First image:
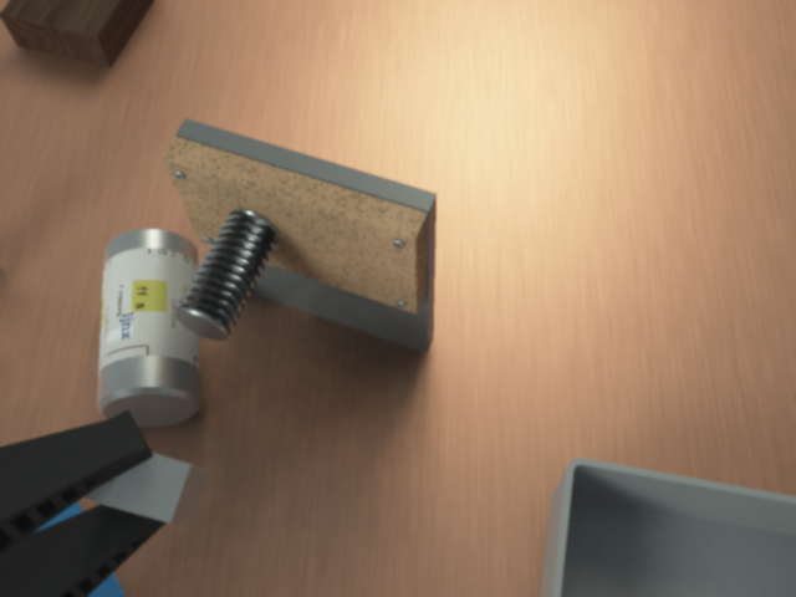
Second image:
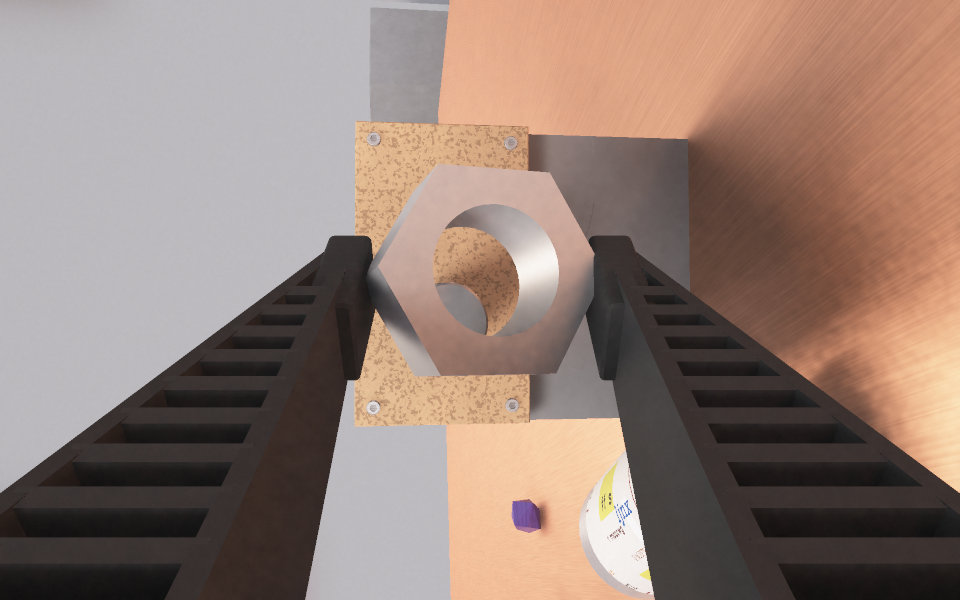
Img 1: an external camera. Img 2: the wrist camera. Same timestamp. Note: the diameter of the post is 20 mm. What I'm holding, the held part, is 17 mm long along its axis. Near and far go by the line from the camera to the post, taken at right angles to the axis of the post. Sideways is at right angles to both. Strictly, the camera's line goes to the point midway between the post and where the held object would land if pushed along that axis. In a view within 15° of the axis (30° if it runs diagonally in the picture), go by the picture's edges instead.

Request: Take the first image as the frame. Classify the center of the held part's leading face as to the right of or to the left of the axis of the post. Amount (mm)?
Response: 5.9 mm right

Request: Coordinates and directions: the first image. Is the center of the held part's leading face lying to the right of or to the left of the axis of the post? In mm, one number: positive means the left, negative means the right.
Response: -5.9

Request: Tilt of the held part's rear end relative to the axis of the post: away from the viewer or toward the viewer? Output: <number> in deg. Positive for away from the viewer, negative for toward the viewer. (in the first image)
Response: 8.6

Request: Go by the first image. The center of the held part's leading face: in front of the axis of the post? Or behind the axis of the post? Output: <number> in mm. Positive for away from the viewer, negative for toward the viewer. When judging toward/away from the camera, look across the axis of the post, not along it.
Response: -3.1

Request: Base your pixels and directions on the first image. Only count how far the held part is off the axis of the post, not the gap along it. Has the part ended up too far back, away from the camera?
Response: No

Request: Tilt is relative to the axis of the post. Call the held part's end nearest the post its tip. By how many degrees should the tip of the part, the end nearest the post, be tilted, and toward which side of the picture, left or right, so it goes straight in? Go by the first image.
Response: 8.6° to the right
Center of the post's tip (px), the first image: (200, 326)
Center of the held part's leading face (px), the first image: (152, 453)
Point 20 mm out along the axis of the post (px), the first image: (170, 379)
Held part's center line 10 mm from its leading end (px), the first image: (140, 485)
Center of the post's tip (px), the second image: (448, 322)
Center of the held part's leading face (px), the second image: (464, 284)
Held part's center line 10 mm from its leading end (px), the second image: (483, 276)
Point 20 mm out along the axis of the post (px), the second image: (455, 322)
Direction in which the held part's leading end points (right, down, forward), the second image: [-0.32, 0.11, 0.94]
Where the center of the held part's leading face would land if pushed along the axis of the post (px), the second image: (446, 294)
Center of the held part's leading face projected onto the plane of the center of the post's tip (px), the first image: (217, 332)
